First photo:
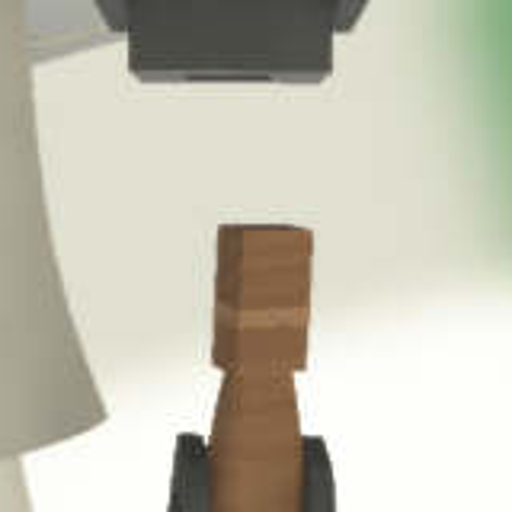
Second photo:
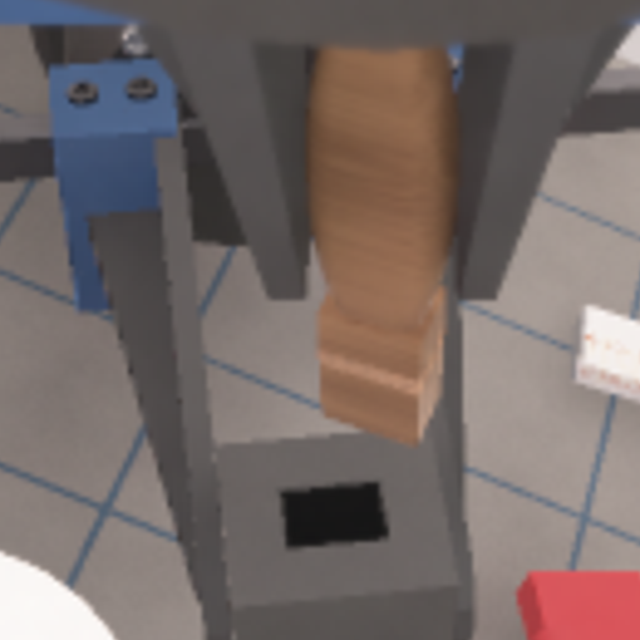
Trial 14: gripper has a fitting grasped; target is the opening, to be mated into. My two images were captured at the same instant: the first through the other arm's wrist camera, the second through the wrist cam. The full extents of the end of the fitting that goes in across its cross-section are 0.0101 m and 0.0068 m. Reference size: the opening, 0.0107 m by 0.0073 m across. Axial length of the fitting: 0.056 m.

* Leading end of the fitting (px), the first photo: (265, 226)
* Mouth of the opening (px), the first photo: (230, 77)
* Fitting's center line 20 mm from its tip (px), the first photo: (258, 384)
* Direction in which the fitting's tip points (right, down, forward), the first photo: [0.04, -1.00, -0.04]
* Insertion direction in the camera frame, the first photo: [0.01, -1.00, 0.02]
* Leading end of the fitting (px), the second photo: (381, 406)
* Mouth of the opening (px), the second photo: (333, 513)
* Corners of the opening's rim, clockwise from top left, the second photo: (281, 489), (377, 480), (387, 537), (288, 546)
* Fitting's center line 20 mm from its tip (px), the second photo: (382, 288)
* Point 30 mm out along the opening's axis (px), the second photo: (336, 341)
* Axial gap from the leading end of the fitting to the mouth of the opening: 19 mm
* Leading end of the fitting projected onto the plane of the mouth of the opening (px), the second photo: (375, 508)
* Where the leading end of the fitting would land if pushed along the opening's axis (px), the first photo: (266, 78)
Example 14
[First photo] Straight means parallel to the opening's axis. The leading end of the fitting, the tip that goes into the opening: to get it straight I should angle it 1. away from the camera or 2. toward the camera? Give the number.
1
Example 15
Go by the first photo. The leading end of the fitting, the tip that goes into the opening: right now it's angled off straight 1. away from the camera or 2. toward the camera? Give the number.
2
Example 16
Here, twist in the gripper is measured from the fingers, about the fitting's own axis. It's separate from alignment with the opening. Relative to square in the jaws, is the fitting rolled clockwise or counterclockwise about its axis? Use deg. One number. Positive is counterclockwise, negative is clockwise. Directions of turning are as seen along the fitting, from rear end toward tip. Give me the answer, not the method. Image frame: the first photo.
-21
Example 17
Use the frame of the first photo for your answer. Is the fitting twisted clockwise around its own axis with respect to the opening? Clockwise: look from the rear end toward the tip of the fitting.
Yes
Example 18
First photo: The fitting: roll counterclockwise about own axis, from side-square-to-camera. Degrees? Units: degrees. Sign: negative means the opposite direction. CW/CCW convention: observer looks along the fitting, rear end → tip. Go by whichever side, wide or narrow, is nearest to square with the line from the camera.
-31
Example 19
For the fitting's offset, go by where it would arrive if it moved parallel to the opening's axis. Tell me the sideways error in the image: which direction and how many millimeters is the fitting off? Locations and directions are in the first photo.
Right, 5 mm
